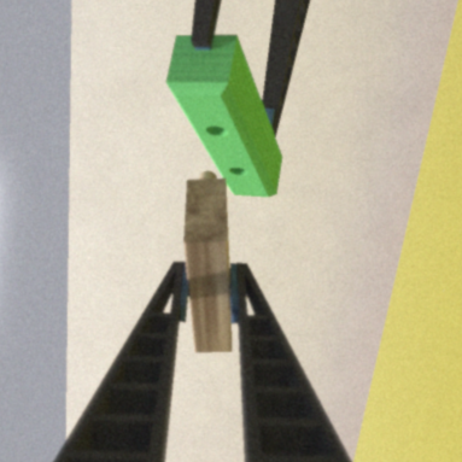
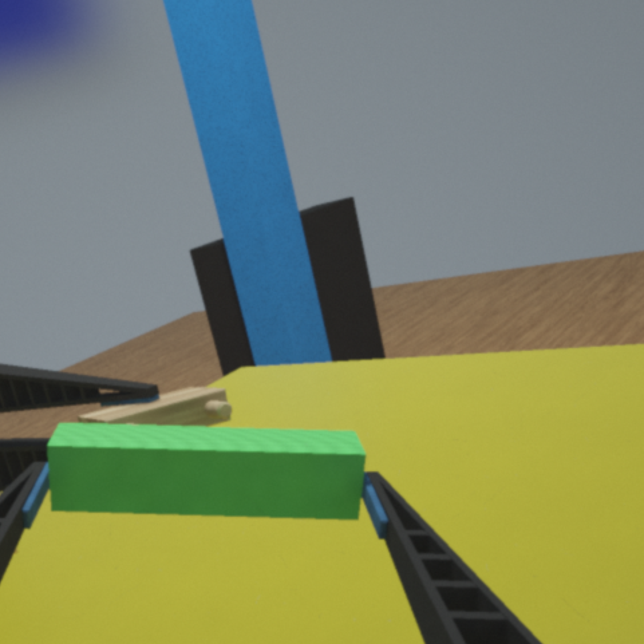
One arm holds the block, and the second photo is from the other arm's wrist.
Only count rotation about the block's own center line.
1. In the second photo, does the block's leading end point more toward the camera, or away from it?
toward
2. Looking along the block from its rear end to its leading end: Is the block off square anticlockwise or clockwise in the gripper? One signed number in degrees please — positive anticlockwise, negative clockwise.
4
